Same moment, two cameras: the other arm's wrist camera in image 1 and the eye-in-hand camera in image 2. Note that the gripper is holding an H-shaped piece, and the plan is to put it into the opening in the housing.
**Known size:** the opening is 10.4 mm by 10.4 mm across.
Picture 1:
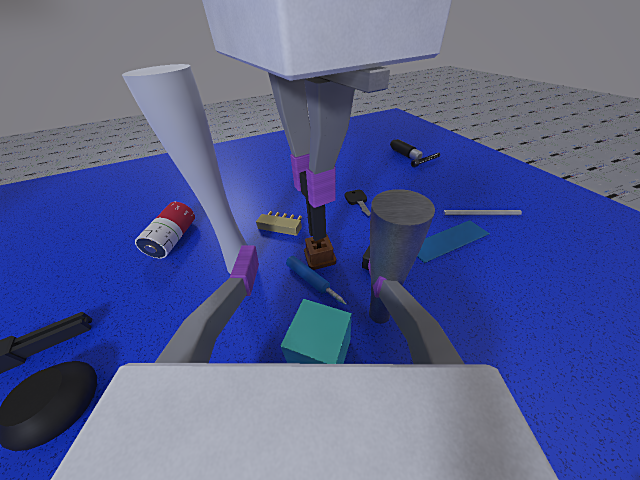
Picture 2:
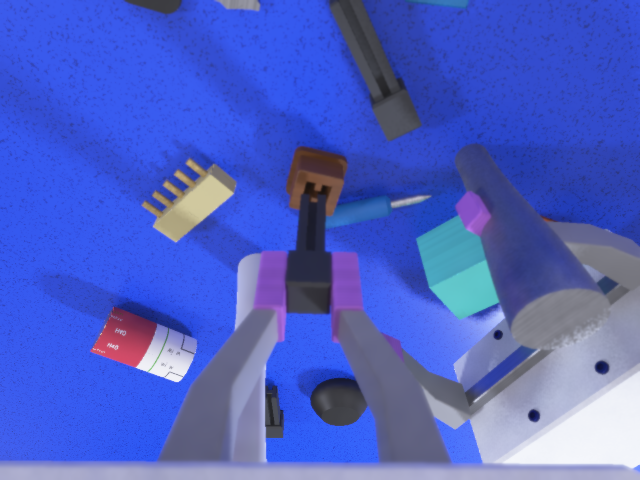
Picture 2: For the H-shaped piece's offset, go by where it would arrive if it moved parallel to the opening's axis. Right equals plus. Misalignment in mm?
-1.0 mm
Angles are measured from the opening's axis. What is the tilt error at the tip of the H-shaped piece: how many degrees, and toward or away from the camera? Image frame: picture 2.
2° away from the camera
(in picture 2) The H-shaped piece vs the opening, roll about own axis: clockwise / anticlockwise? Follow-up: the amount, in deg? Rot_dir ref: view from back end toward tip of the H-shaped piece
13 degrees anticlockwise
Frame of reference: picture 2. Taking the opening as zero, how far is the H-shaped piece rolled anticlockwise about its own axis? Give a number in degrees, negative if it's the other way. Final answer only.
13
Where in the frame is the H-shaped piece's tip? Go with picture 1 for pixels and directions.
(317, 236)
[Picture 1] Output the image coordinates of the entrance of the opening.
(318, 243)
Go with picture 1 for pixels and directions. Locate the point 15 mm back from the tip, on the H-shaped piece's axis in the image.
(316, 220)
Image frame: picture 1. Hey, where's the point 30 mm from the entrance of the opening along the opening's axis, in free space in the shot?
(316, 213)
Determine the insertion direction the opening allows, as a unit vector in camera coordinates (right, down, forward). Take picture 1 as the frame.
[0.06, 0.72, 0.69]
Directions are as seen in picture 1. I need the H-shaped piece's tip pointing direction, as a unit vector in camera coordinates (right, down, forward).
[0.05, 0.75, 0.66]
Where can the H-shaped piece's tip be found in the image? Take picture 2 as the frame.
(313, 204)
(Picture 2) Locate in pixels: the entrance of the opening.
(316, 194)
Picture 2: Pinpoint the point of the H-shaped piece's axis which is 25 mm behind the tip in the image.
(311, 244)
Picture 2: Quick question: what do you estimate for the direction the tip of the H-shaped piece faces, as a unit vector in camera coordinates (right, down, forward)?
[0.02, -0.62, 0.78]
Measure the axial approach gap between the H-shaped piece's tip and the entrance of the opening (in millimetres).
7.0
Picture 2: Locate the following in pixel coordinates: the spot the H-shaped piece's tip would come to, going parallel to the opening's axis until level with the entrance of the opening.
(313, 194)
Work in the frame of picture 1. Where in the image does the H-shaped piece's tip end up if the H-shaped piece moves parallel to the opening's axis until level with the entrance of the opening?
(318, 242)
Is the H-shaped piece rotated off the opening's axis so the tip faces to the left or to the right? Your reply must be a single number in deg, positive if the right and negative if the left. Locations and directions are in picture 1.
-1
